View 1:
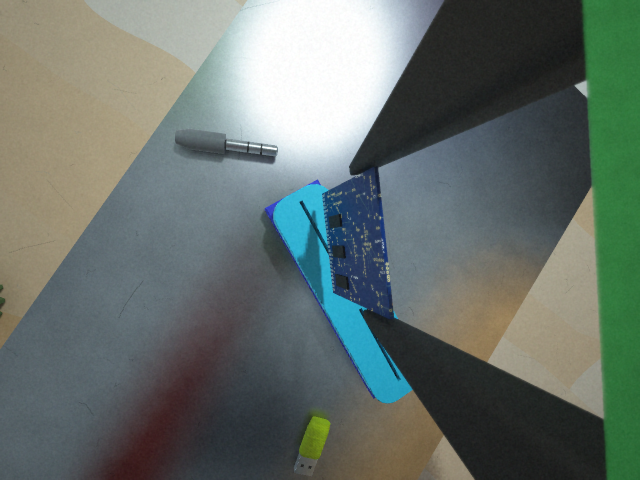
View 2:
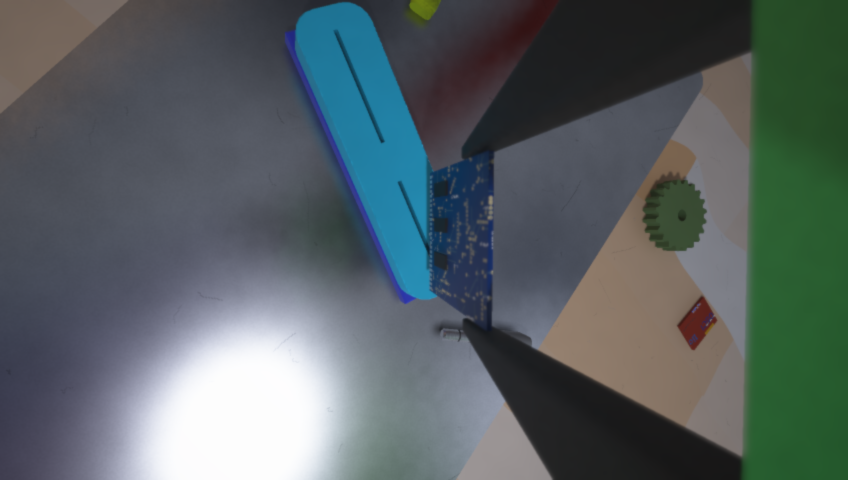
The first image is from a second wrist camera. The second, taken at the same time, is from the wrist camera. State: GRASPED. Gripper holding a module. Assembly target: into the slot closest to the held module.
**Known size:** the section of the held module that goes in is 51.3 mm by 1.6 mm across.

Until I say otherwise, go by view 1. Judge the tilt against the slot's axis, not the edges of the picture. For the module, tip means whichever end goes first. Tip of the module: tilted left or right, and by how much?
Left by 4.8°
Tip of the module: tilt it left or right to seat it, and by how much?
Right by 4.8°
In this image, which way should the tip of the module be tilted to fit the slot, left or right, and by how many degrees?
Right, 4.8 degrees
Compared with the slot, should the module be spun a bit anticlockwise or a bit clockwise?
anticlockwise
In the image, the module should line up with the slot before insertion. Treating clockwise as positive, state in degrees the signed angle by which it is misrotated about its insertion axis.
+23.3°
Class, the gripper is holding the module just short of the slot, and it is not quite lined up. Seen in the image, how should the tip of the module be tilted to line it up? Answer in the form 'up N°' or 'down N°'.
up 3.3°
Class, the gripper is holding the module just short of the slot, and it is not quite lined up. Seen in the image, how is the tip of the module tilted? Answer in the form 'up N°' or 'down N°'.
down 3.3°
